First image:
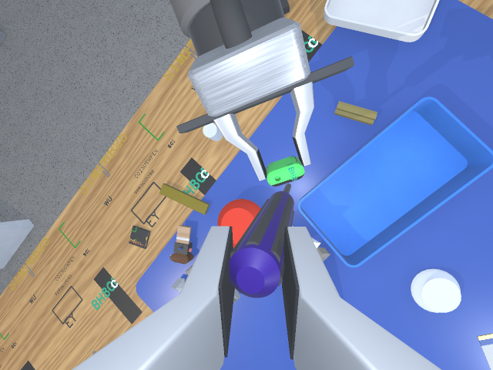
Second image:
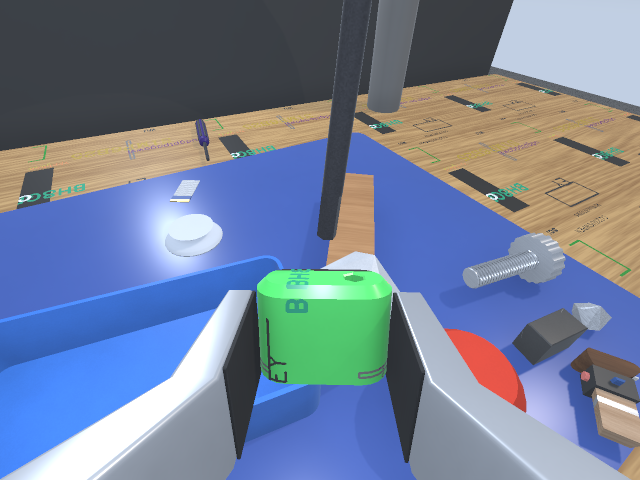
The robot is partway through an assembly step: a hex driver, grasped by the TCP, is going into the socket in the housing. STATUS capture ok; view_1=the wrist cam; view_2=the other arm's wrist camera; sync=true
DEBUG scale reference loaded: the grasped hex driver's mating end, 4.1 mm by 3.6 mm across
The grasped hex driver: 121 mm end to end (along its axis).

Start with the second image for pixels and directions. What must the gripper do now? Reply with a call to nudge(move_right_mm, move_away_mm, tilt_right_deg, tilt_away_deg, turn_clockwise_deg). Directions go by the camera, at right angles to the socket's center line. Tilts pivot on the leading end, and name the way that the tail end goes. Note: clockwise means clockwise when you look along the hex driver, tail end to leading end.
nudge(6.0, -4.3, -7, 16, -19)
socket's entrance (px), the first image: [277, 178]
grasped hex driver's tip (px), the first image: [288, 186]
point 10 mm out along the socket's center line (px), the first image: [278, 184]
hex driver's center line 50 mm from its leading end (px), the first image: [281, 203]
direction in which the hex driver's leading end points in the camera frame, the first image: [0.24, -0.17, 0.96]
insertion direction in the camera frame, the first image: [0.04, -0.40, 0.92]
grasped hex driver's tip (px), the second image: [326, 236]
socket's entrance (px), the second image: [354, 277]
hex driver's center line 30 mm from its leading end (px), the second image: [347, 79]
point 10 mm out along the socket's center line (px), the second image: [355, 229]
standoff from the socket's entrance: 7 mm
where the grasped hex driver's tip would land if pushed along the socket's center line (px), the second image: [325, 268]
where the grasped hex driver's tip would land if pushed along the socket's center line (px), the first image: [287, 181]
